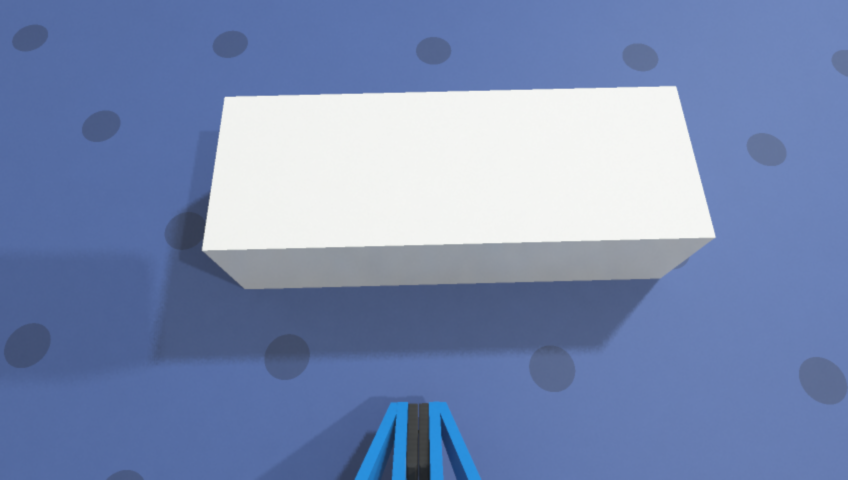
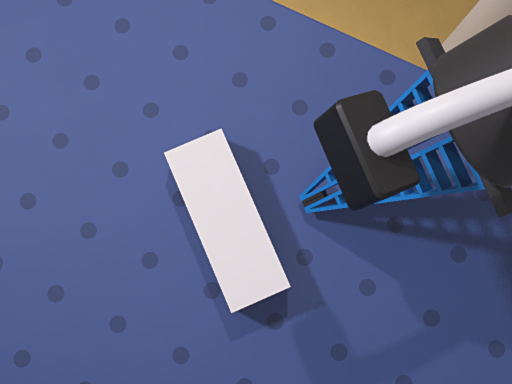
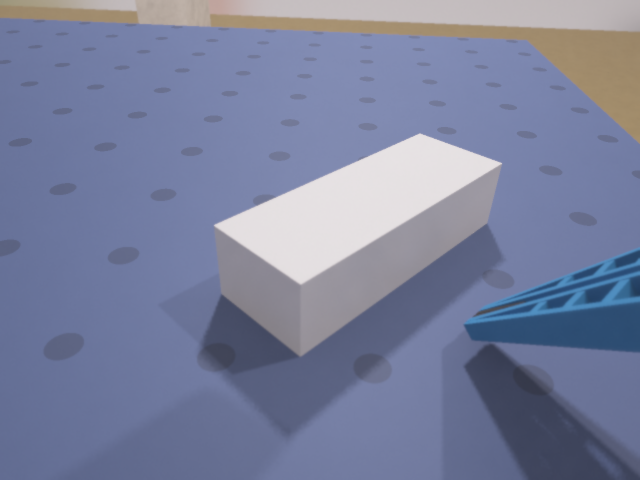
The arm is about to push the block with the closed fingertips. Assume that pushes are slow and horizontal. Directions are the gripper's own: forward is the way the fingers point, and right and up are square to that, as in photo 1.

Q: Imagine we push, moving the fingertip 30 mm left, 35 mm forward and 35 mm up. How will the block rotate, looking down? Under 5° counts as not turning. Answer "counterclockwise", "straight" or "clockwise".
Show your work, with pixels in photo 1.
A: The push goes from (418, 411) to (304, 213).
In photo 1, it goes mostly up.
The center of mass is at (452, 191). Projected to the push's height, it's at (450, 204).
The push's line passes left of the center of mass.
Pushing up, left of the center of mass, turns it clockwise.
Answer: clockwise
